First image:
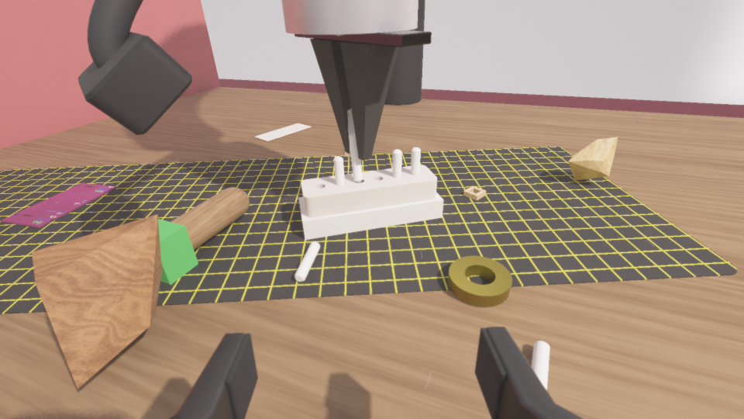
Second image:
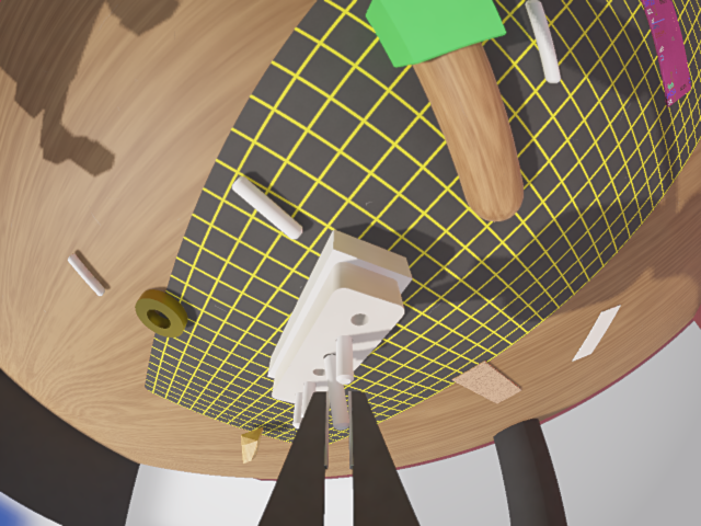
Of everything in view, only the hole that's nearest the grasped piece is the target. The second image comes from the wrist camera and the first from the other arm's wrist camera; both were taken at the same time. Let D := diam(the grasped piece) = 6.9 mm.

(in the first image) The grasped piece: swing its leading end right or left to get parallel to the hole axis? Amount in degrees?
Left, 3°
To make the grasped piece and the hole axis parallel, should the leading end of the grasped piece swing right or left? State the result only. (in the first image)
Left
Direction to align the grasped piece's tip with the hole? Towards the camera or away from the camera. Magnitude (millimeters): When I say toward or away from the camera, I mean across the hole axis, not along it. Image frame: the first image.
Away, 0.6 mm
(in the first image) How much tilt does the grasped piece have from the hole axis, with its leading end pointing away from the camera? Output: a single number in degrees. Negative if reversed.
-8
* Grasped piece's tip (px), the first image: [358, 180]
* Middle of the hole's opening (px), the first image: [359, 181]
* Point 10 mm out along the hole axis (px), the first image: [358, 168]
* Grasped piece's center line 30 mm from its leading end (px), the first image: [354, 141]
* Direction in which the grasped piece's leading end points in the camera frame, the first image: [0.09, 0.92, 0.38]
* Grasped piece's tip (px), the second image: [331, 357]
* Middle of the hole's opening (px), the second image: [331, 357]
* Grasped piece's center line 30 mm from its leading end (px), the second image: [340, 416]
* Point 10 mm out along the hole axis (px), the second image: [330, 375]
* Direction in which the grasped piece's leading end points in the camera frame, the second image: [-0.14, -0.62, 0.77]
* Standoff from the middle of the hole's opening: 0.5 mm
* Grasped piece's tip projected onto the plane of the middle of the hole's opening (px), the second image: [331, 356]
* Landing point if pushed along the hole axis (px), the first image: [358, 181]
